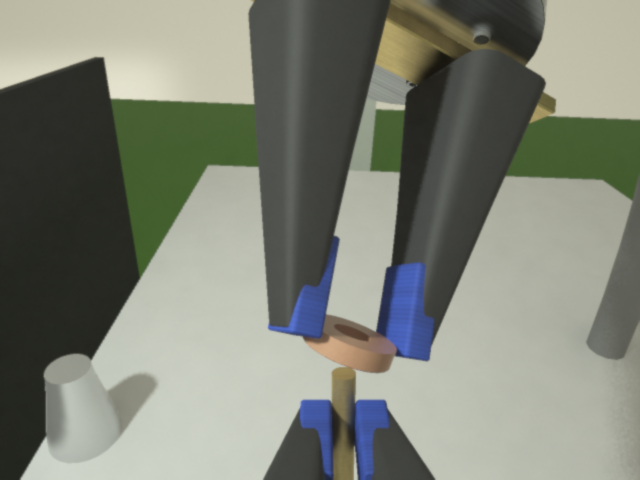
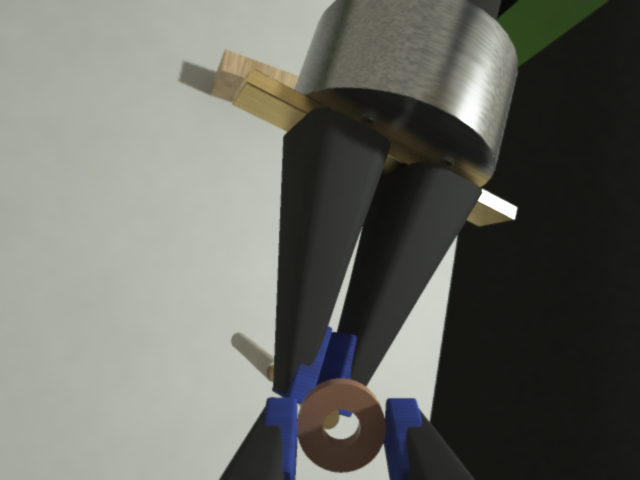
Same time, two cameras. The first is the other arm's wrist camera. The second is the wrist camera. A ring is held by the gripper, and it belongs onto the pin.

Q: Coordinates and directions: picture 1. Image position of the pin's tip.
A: [343, 373]
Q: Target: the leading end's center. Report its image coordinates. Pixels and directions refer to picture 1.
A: [345, 351]
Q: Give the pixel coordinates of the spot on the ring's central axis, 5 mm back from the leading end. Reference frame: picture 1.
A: [352, 333]
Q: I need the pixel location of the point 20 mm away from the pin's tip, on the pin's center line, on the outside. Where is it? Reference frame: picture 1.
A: [344, 305]
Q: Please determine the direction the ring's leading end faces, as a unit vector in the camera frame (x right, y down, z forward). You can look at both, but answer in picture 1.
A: [-0.33, 0.94, 0.09]
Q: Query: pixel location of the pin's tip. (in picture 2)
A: [329, 418]
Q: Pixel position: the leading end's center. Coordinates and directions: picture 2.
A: [340, 420]
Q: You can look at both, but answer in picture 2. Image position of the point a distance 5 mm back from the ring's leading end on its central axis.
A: [341, 427]
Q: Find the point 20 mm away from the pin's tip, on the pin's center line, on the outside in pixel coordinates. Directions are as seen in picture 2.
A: [358, 443]
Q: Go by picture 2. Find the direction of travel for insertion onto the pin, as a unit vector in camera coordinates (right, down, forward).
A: [-0.37, 0.01, 0.93]
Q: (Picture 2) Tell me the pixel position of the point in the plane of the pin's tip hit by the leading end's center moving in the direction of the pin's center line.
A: [330, 412]
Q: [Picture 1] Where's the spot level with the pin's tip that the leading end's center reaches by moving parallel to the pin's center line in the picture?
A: [345, 376]
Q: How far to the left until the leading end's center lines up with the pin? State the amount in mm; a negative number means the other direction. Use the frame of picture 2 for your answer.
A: +0.3
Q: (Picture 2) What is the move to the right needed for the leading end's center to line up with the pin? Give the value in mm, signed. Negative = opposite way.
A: -0.3
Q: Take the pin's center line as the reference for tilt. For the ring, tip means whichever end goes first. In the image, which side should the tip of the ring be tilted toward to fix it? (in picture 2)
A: Left
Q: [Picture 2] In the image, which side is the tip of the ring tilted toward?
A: Right
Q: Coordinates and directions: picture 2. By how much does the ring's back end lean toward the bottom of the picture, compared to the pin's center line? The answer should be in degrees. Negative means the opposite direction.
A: +1.4
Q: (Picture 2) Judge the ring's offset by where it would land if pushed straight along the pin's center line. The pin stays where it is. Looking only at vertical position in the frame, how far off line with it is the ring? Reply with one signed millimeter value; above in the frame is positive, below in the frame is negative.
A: +1.7 mm
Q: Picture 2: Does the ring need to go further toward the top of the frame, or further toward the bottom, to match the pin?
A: Further toward the bottom
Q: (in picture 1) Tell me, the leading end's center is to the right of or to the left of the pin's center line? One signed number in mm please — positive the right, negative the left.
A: +0.4
